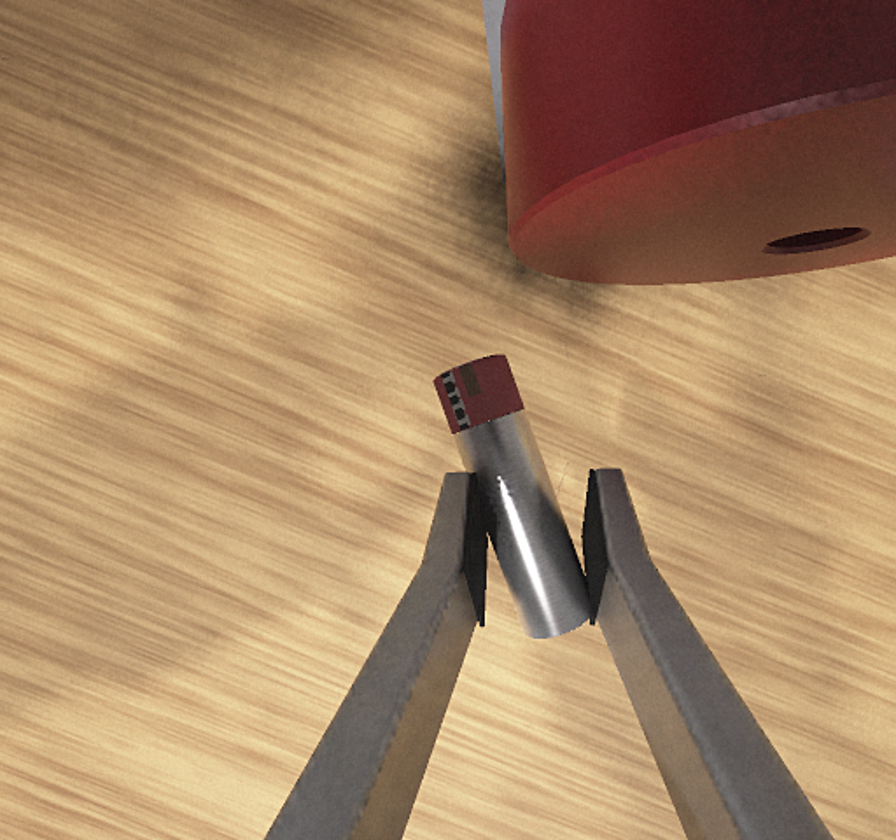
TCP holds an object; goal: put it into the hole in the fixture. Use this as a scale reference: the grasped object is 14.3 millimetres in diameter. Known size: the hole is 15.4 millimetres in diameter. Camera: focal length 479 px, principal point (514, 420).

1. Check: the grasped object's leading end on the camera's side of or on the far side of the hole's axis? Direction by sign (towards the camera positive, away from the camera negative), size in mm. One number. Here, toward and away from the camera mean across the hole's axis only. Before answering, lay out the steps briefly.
Tip at (468, 366), hole at (812, 242)
Gap along the axis ≈ 20.2 mm
Pushed straight in, it lands at (463, 254)
Its miss has a component of 25.1 px towards the camera
Scale that way ≈ 1.33 px/mm
Offset = 25.1 / 1.33 = 18.9 mm
Final answer: +18.9
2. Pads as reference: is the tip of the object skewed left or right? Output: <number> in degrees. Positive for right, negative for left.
-18
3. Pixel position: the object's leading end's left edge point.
(435, 379)
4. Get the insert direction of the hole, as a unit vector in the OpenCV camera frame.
[-0.04, -0.99, -0.09]
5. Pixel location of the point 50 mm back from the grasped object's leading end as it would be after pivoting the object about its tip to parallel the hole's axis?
(482, 624)
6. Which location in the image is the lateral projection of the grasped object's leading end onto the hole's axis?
(811, 351)
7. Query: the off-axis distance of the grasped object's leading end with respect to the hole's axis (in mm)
64.9 mm
